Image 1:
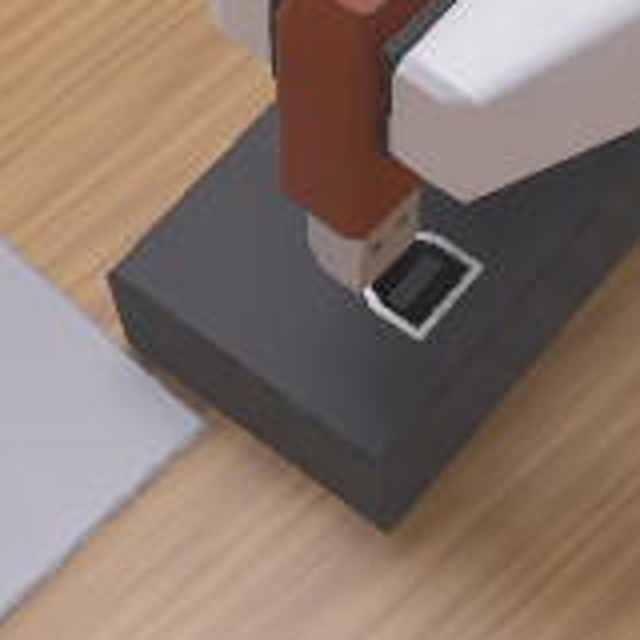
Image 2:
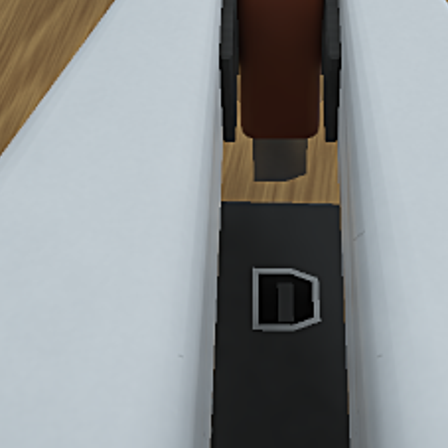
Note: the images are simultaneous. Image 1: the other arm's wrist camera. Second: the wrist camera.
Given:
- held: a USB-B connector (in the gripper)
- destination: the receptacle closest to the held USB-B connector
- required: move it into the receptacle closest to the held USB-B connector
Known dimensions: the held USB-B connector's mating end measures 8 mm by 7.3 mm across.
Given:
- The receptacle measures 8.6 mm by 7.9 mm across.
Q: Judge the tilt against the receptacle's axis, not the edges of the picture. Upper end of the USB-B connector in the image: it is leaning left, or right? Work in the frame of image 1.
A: right
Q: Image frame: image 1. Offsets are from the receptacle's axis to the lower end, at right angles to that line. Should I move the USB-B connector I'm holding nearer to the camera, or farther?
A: I should move it farther.
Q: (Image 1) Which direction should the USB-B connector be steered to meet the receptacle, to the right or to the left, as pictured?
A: It should be steered to the right.
